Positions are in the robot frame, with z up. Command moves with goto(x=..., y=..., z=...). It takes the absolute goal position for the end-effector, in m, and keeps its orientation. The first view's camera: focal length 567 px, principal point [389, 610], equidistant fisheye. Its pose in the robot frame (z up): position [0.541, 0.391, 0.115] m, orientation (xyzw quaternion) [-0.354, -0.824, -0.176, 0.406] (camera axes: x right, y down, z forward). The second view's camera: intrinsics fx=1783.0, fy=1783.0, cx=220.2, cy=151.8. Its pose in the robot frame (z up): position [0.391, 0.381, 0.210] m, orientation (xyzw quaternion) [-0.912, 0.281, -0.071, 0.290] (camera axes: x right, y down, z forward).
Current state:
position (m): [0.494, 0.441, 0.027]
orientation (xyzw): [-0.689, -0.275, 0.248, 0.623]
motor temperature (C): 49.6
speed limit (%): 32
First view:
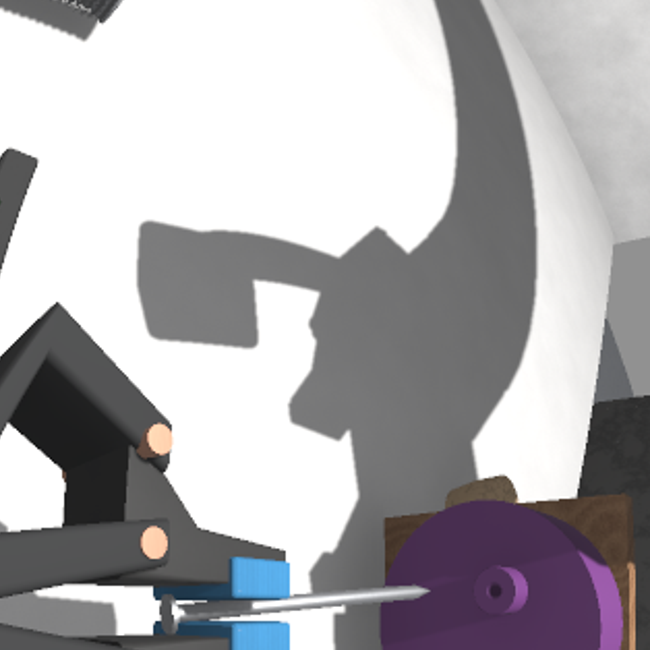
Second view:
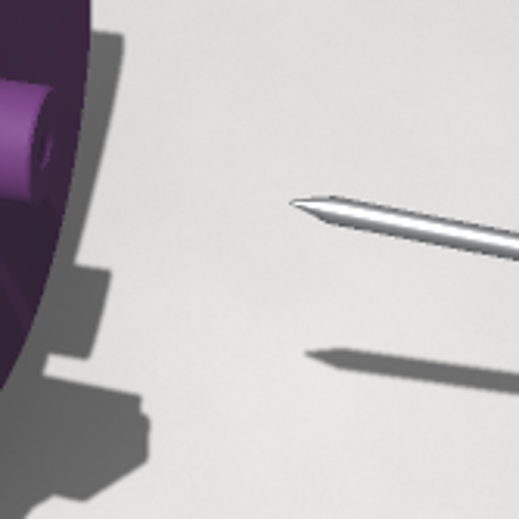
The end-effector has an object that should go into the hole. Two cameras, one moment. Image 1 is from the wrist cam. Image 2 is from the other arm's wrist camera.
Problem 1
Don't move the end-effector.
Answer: goto(x=0.494, y=0.441, z=0.027)
